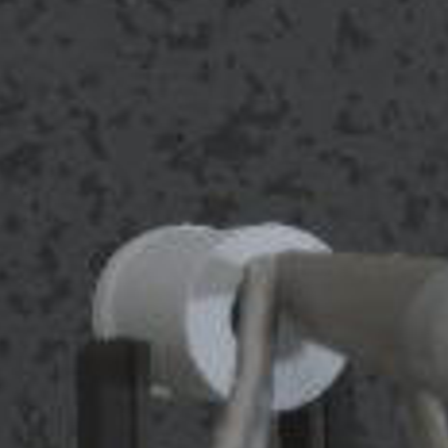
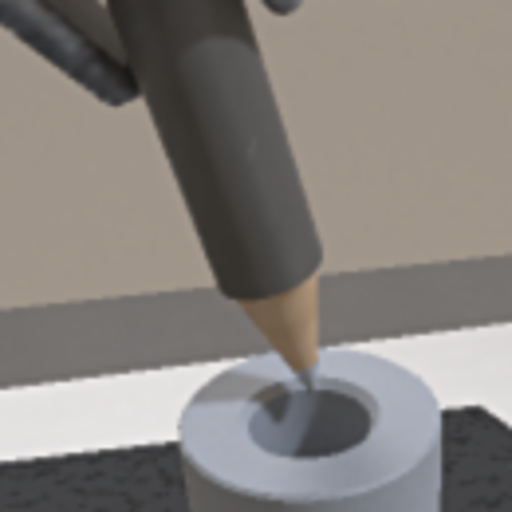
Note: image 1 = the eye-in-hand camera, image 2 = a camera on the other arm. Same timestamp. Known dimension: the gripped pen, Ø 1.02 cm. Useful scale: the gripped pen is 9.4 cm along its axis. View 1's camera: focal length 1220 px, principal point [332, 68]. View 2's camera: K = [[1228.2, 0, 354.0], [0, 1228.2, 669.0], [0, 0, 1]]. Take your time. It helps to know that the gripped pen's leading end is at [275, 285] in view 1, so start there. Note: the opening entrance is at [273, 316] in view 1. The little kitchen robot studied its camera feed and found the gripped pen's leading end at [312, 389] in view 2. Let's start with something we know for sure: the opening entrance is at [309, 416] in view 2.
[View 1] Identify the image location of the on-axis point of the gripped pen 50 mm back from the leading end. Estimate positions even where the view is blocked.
[357, 305]

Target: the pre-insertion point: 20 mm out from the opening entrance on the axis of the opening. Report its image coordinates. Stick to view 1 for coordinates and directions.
[335, 320]

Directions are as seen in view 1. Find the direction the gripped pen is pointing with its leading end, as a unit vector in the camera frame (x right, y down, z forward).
[-0.21, 0.13, 0.97]

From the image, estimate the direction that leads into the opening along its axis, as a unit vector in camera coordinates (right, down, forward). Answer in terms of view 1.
[-0.42, 0.16, 0.89]

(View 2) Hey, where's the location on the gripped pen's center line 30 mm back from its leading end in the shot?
[207, 90]

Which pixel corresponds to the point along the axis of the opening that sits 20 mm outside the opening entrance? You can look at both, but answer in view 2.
[294, 217]

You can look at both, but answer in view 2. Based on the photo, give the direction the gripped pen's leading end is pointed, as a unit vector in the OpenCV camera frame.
[0.26, 0.65, 0.72]

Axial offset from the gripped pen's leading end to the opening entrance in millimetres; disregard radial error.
0.2 mm

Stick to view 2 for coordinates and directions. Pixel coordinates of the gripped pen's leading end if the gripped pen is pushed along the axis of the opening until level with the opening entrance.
[313, 391]

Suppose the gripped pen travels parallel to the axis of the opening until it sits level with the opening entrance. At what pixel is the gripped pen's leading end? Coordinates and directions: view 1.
[274, 285]

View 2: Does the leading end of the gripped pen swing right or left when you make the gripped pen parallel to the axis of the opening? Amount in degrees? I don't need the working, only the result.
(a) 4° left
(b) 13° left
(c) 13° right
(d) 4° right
b

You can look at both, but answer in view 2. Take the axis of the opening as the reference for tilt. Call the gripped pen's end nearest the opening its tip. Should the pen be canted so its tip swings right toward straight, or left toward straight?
Left

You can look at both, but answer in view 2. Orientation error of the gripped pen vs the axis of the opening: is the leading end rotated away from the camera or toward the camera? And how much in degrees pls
Away, 1°

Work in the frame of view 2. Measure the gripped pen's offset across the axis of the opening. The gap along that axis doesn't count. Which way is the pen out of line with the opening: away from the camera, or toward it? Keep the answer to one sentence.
It is out of line away from the camera.

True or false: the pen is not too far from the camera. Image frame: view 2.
False

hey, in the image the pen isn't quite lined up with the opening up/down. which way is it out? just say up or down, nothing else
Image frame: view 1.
up

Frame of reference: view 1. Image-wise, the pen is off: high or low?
High
